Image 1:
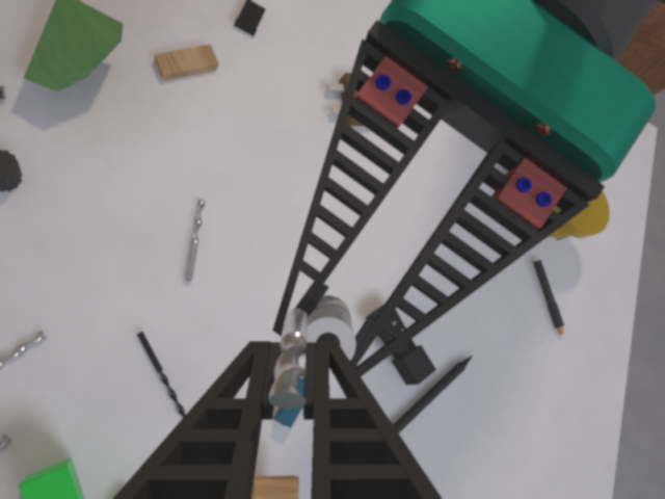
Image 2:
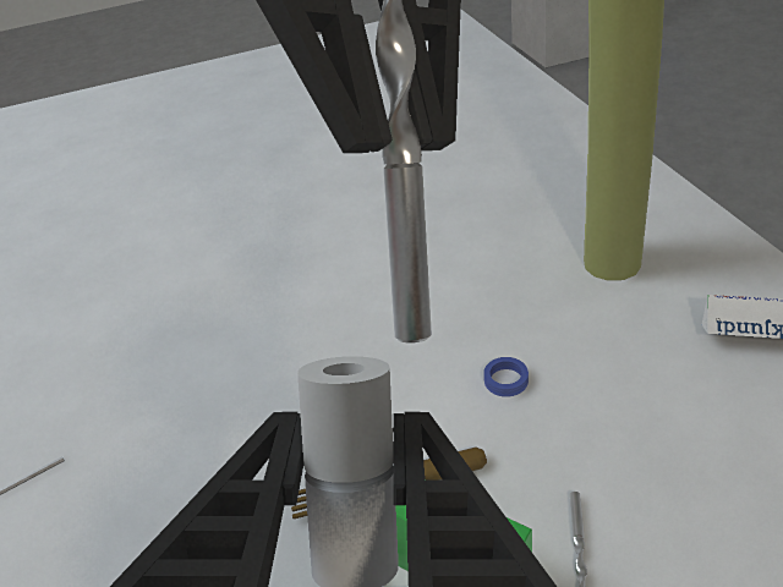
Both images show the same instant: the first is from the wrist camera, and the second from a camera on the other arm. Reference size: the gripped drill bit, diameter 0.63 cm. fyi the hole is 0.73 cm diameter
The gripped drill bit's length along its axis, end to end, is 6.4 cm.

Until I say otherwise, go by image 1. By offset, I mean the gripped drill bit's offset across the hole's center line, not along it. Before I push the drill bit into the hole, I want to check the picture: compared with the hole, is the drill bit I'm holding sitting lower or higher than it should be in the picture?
higher
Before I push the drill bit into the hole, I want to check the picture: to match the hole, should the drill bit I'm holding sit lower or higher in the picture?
lower
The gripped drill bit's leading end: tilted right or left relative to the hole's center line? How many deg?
left, 2°
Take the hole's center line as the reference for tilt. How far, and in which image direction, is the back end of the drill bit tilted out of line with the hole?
2° to the right
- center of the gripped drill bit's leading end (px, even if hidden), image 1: [296, 319]
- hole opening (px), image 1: [328, 344]
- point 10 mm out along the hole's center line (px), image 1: [328, 353]
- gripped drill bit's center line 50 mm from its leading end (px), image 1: [290, 374]
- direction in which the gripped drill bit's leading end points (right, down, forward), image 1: [-0.04, -0.09, 1.00]
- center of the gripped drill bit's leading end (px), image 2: [413, 338]
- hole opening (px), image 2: [343, 369]
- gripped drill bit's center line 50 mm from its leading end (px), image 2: [394, 24]
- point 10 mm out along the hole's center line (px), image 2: [340, 312]
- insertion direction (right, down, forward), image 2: [0.04, 0.98, 0.19]
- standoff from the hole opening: 5.4 mm
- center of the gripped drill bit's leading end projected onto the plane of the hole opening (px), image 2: [414, 369]
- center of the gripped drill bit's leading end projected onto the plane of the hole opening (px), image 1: [297, 315]
